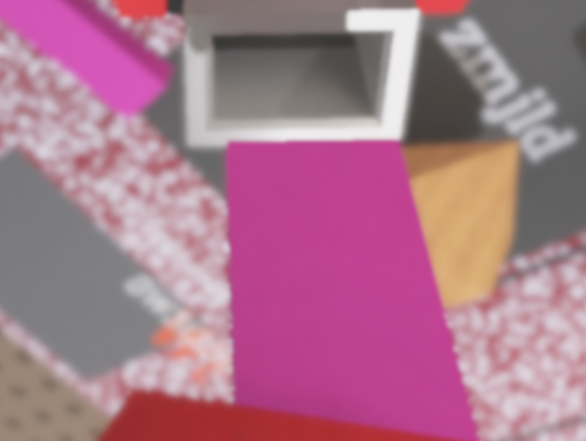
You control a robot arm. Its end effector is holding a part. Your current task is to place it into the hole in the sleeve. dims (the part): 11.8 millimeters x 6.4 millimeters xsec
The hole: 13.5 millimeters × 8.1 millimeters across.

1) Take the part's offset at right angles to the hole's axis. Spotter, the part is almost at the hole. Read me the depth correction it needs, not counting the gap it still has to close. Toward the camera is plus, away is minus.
+0.7 mm
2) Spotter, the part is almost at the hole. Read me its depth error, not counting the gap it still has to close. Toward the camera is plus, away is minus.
-0.7 mm
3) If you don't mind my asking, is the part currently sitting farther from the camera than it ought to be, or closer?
farther
